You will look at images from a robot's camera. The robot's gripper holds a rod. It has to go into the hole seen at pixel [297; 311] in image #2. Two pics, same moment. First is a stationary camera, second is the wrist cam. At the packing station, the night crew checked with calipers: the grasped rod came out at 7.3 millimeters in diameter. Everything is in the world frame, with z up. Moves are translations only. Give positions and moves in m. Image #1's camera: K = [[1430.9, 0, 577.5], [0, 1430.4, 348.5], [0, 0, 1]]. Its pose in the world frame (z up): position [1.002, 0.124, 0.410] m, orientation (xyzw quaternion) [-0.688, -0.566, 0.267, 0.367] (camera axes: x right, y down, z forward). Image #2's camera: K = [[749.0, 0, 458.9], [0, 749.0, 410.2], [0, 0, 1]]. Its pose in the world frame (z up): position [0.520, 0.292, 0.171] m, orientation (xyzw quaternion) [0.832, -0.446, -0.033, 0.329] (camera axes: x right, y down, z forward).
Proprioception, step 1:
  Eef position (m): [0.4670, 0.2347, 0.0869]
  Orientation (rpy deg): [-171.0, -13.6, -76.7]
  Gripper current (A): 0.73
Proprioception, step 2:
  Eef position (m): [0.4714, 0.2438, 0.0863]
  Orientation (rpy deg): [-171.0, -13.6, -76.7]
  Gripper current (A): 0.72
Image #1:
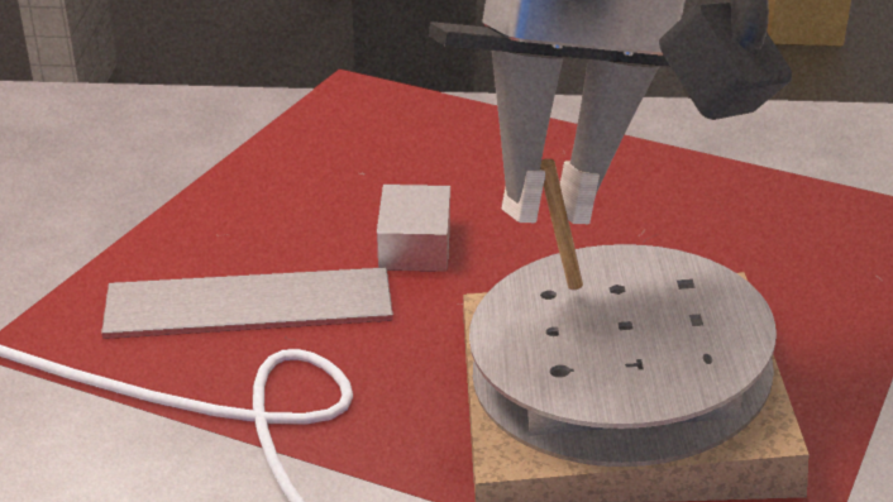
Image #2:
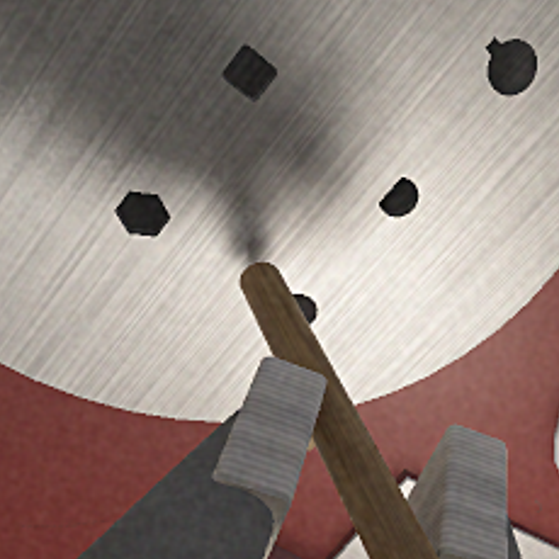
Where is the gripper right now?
[0.4714, 0.2438, 0.0863]
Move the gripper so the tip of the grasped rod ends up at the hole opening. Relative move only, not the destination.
[-0.0054, -0.0112, -0.0079]
